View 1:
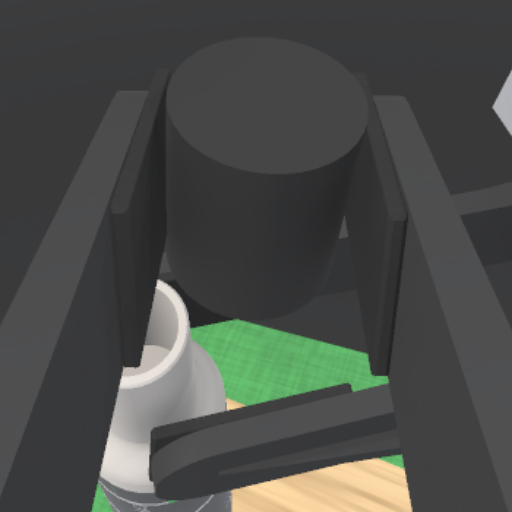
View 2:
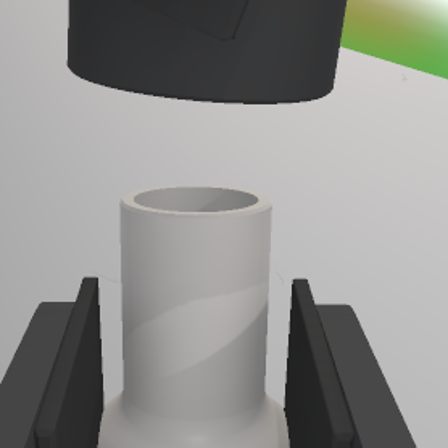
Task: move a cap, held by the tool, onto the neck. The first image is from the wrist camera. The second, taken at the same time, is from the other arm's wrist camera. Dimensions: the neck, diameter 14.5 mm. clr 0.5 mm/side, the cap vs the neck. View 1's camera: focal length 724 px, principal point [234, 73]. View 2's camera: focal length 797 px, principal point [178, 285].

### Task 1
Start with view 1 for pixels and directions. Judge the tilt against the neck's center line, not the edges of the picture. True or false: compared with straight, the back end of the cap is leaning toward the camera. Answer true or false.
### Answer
false
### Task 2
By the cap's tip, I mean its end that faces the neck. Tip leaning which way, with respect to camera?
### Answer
Toward the camera.
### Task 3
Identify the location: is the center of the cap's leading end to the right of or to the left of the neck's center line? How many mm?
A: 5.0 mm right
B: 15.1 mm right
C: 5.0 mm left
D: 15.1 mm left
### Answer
B
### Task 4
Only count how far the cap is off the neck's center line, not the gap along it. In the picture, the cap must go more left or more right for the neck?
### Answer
More left
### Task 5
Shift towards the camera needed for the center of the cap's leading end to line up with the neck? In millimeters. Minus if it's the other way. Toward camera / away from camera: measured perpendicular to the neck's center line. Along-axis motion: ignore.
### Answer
1.7
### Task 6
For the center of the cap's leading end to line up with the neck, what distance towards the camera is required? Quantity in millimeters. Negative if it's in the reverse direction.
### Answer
1.7
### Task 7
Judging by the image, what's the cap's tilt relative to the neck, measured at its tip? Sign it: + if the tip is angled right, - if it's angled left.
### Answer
-5°
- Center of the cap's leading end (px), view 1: [249, 246]
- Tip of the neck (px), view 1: [130, 327]
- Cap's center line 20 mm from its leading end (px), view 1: [264, 121]
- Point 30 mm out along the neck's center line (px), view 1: [93, 186]
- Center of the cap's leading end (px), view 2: [200, 77]
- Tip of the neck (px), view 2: [195, 198]
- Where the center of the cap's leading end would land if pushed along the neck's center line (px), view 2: [198, 238]
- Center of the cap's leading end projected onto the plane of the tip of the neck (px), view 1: [249, 296]
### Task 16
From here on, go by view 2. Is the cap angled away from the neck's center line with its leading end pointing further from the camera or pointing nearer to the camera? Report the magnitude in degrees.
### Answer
Further, 6°
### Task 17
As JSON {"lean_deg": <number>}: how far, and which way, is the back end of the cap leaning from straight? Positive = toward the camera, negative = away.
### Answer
{"lean_deg": 6}
